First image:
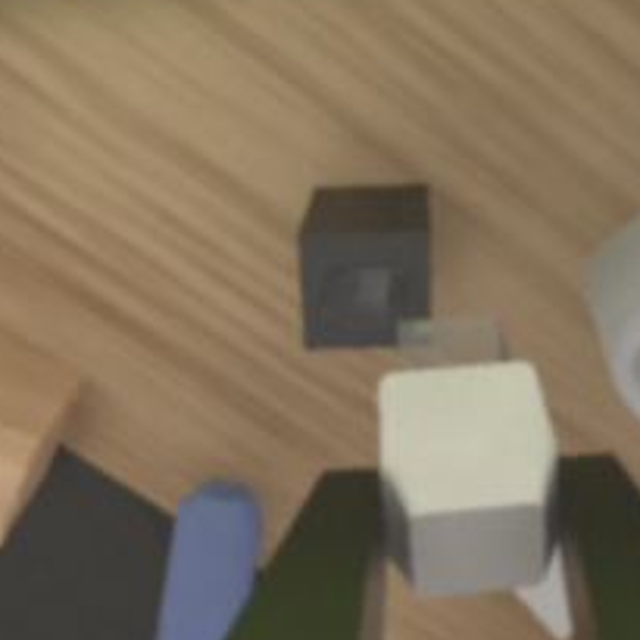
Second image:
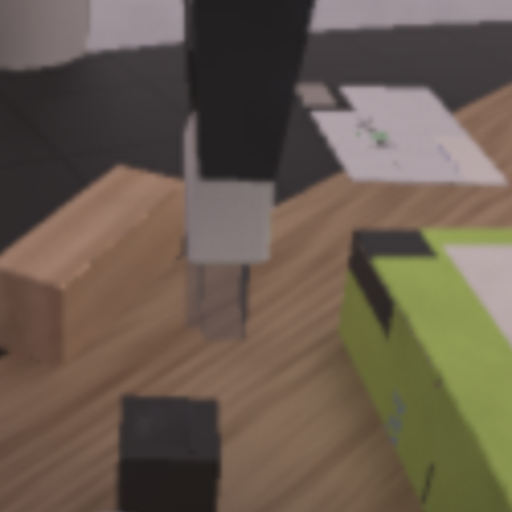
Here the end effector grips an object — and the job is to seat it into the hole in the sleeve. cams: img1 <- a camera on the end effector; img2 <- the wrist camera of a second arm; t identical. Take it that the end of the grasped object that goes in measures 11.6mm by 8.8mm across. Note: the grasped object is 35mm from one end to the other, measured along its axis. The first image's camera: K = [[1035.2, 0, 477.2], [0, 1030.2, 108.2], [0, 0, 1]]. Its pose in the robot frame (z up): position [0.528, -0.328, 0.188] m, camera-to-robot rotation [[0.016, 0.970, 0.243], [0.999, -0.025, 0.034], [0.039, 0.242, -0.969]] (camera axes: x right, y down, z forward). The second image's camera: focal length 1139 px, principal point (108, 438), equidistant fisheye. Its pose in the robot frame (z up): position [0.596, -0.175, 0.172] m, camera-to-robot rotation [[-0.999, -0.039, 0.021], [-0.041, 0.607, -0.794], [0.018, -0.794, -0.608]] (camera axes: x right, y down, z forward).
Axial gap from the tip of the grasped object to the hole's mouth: 29.9 mm
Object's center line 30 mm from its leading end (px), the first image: (473, 511)

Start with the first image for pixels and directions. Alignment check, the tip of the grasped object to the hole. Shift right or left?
Left

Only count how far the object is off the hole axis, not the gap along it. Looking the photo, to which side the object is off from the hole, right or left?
Right
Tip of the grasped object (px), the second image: (221, 320)

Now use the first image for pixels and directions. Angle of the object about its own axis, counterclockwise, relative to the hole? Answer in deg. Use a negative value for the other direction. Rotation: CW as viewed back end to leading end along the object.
1.6
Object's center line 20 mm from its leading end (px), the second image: (225, 208)
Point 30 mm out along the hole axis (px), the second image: (178, 280)
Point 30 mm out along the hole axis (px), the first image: (348, 397)
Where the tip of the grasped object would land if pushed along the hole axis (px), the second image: (208, 470)
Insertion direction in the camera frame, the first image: [-0.04, -0.24, 0.97]
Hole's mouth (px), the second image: (169, 426)

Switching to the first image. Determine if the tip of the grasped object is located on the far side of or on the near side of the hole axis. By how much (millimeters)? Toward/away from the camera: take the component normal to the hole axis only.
Near side, 7.7 mm

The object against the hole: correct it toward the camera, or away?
away

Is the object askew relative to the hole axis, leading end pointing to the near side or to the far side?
Near side

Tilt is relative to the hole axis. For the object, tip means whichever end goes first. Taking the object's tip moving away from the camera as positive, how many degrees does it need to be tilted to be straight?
1.9°
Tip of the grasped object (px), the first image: (449, 342)
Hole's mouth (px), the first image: (365, 291)
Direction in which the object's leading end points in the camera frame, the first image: [-0.10, -0.28, 0.96]
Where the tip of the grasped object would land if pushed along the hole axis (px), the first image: (446, 246)

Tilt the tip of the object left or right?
Right

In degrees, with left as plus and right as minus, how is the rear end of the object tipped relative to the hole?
-3.4°

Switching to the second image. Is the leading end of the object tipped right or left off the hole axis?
Right

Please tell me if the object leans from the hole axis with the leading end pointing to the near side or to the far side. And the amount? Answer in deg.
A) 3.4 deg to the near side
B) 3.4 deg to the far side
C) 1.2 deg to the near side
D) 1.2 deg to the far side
B

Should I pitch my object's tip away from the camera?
No.
